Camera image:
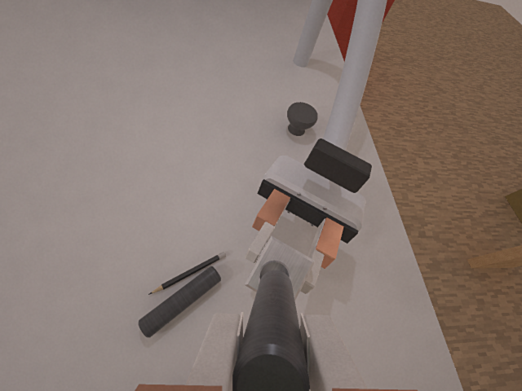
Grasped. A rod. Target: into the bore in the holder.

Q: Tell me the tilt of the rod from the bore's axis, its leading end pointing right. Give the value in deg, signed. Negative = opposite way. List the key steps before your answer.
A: Leading end at (275, 286)
50 mm back along its center line: (274, 314)
If it were straight, that would be at (278, 303)
The difference has a component of 5.0 px left
At about 1.88 px/mm, that's 5.0 / 1.88 = 2.7 mm
Its back end leans asin(2.7 / 50) = 3° that way, so its leading end points right
=> 3
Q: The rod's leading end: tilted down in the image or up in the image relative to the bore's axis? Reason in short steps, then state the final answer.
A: Leading end at (275, 286)
50 mm back along its center line: (274, 314)
If it were straight, that would be at (278, 303)
The difference has a component of 10.9 px down in the image
At about 2.02 px/mm, that's 10.9 / 2.02 = 5.4 mm
Its back end leans asin(5.4 / 50) = 6° that way, so its leading end points up in the image
=> up
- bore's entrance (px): (274, 277)
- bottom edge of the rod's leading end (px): (275, 300)
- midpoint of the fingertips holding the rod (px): (271, 334)
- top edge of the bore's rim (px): (274, 262)
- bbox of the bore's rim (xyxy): [259, 262, 289, 292]
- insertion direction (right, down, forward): [0.03, 0.19, 0.98]
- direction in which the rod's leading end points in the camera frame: [0.08, 0.08, 0.99]
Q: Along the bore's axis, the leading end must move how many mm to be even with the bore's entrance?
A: Hard to tell from nearly end-on: roughly 12 to 34 mm. A look from the side would settle it.
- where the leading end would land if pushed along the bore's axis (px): (274, 280)
